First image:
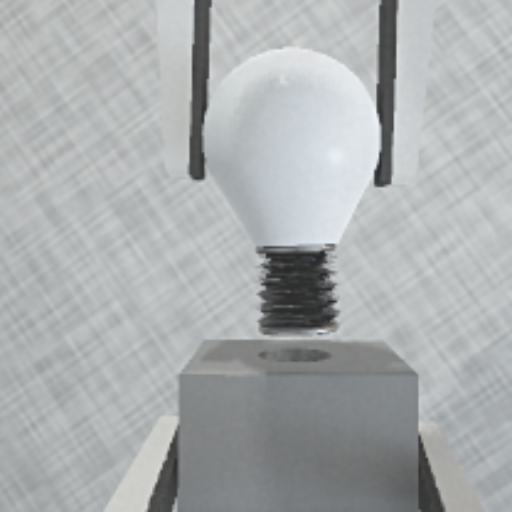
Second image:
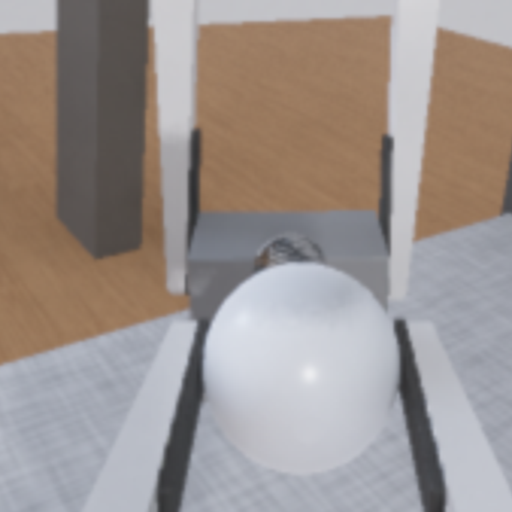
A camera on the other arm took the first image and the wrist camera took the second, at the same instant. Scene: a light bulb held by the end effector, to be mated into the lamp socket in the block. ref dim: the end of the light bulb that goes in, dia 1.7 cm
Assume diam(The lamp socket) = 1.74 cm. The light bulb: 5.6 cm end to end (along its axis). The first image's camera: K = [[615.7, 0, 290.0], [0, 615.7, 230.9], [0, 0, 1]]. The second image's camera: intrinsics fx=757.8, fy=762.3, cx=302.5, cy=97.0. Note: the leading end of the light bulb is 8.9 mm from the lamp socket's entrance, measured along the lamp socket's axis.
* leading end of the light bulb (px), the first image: (299, 330)
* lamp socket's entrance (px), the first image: (295, 354)
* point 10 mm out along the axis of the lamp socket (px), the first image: (295, 312)
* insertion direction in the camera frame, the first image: [-0.01, 1.00, -0.01]
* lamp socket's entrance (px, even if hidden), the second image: (290, 326)
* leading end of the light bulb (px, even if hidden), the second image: (289, 265)
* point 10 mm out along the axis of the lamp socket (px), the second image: (290, 350)
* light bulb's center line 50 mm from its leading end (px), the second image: (306, 406)
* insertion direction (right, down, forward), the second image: [-0.03, -0.25, 0.97]
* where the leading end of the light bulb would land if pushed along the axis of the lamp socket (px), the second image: (289, 248)
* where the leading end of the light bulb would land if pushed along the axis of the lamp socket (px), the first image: (298, 374)
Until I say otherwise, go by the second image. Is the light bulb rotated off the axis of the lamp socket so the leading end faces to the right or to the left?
left
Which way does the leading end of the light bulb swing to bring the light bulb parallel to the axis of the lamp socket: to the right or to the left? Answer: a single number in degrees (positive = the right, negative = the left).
3
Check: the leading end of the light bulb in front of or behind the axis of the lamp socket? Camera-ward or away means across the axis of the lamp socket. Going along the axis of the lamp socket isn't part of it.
in front
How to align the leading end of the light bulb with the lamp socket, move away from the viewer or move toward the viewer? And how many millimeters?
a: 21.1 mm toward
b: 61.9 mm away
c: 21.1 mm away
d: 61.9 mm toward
c
